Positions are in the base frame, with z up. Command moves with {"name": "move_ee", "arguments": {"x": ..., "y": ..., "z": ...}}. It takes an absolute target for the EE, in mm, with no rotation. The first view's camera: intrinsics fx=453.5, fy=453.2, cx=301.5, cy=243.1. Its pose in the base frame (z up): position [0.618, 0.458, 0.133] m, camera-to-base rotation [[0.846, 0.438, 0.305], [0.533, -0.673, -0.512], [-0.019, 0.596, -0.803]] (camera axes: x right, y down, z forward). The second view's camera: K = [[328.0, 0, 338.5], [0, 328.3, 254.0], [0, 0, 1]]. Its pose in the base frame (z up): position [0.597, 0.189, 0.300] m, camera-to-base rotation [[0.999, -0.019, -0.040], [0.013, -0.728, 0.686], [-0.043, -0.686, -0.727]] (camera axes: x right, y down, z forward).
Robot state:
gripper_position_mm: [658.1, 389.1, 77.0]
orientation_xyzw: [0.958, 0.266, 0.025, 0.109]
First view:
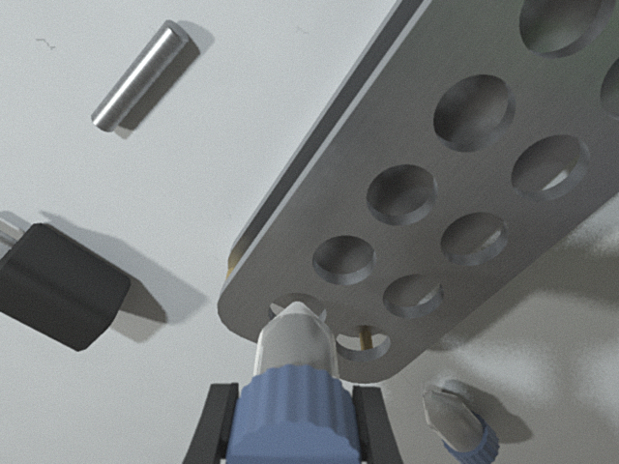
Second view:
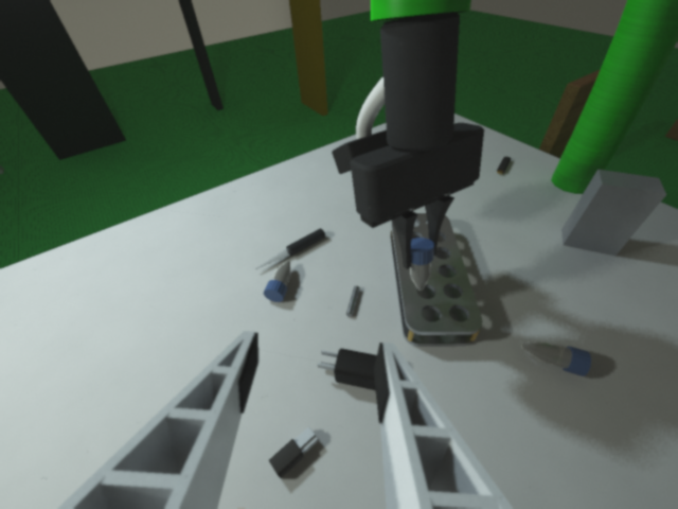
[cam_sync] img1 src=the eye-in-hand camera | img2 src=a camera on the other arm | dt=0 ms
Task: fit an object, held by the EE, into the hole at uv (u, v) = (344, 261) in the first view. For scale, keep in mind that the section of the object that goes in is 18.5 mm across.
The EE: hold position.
{"name": "move_ee", "arguments": {"x": 658.1, "y": 389.1, "z": 77.0}}
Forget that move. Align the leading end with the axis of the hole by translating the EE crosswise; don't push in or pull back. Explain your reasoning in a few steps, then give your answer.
Now at [658.1, 389.1, 77.0]
Move by [9.7, 9.8, 0.0]
x: 658.1 + 9.7 = 667.8
y: 389.1 + 9.8 = 398.9
z: 77.0 + 0.0 = 77.0
Answer: {"name": "move_ee", "arguments": {"x": 667.8, "y": 398.9, "z": 77.0}}
